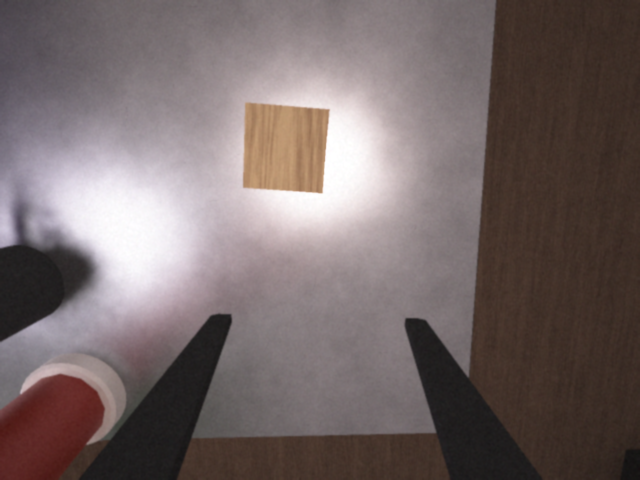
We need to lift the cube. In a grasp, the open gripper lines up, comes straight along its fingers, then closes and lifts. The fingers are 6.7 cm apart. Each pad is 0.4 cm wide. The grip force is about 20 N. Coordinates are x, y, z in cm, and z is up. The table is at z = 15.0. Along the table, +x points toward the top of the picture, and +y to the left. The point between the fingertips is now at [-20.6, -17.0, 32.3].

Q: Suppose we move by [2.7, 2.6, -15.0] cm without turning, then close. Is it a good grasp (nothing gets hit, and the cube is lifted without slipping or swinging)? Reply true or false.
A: false

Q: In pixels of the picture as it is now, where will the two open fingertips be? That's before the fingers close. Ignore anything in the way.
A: [245, 204] and [329, 205]

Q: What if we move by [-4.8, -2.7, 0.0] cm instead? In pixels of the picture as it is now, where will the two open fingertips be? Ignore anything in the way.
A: [303, 423] and [464, 427]

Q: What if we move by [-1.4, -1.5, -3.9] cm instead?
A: [283, 310] and [415, 313]

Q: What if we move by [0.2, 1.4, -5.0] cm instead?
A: [228, 271] and [355, 274]

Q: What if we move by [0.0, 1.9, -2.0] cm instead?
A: [200, 297] and [351, 301]

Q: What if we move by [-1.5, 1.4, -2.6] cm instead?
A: [218, 322] and [360, 325]

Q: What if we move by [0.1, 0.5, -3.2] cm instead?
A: [238, 285] and [378, 288]

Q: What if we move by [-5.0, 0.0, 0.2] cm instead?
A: [237, 432] and [399, 435]

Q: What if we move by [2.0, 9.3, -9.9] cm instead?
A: [127, 223] and [228, 225]
